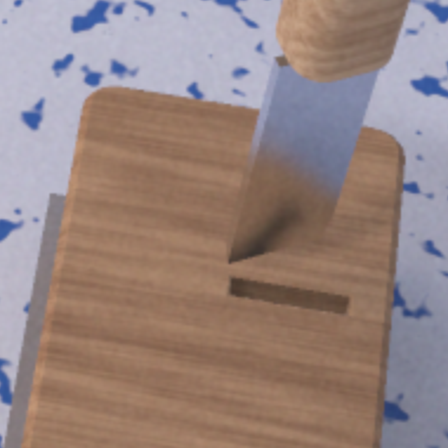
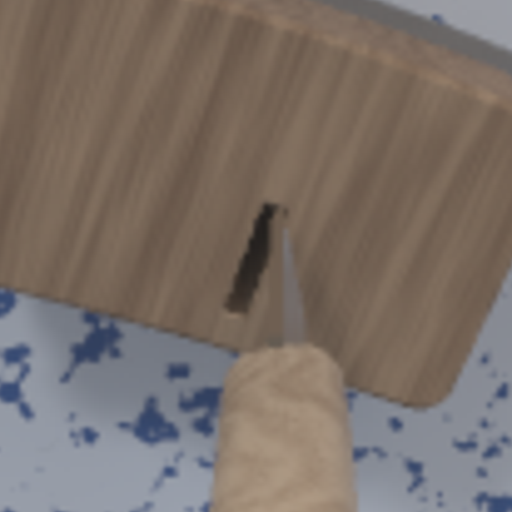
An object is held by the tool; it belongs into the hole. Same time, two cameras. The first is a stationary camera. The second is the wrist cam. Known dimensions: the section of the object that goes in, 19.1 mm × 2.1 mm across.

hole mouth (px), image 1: (290, 294)
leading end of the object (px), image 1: (273, 248)
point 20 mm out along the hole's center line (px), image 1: (308, 227)
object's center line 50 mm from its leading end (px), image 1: (324, 74)
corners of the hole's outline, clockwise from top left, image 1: (232, 275), (351, 295), (349, 314), (229, 293)
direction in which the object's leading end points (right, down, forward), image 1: [-0.05, 0.58, 0.82]
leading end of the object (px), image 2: (289, 258)
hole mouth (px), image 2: (254, 261)
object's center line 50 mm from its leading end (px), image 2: (288, 381)
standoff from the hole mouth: 6.5 mm
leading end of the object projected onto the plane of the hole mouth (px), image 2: (288, 246)
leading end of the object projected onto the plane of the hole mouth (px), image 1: (268, 270)
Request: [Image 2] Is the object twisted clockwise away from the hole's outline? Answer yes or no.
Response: No
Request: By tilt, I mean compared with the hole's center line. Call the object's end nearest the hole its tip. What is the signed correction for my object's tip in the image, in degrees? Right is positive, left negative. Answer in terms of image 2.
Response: -2.0°
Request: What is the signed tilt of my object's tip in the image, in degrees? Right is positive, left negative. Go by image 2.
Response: 2.0°
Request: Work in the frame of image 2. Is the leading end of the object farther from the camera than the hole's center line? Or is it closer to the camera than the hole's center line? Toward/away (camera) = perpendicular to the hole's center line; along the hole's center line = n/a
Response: closer
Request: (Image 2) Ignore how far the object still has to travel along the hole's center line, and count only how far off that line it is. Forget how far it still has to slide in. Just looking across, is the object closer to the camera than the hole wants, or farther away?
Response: closer
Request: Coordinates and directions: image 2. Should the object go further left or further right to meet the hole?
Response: left
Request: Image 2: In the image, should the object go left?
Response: Yes
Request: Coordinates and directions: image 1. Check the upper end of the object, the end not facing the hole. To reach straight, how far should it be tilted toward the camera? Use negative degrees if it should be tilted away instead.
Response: -1.6°
